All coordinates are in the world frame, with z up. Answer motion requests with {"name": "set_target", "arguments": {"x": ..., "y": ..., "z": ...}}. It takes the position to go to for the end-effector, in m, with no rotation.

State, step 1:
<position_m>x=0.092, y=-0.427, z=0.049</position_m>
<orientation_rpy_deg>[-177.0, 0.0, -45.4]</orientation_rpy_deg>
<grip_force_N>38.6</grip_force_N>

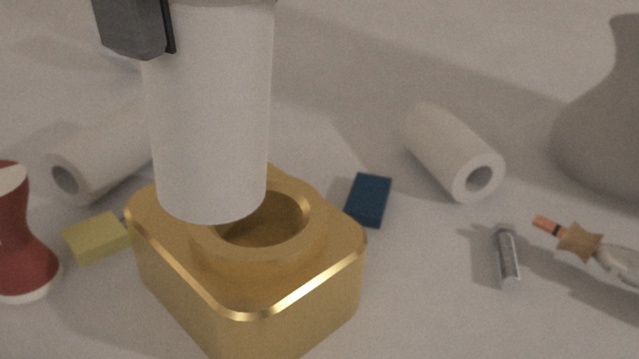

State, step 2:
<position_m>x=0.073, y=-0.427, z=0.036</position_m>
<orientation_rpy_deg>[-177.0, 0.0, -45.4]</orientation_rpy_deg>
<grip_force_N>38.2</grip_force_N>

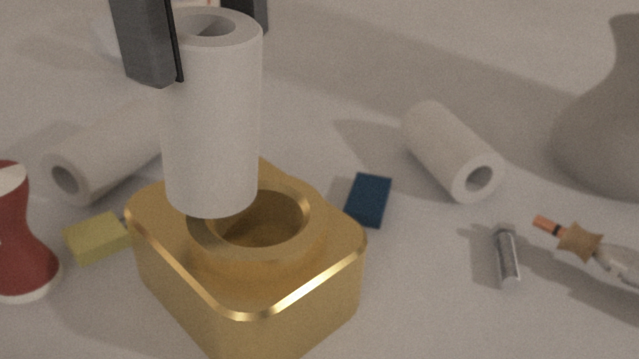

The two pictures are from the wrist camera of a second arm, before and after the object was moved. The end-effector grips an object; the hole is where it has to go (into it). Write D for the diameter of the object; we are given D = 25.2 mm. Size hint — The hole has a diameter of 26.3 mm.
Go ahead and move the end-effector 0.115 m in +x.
{"name": "set_target", "arguments": {"x": 0.188, "y": -0.427, "z": 0.036}}

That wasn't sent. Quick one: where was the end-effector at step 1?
x=0.092, y=-0.427, z=0.049

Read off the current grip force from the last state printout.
38.2 N
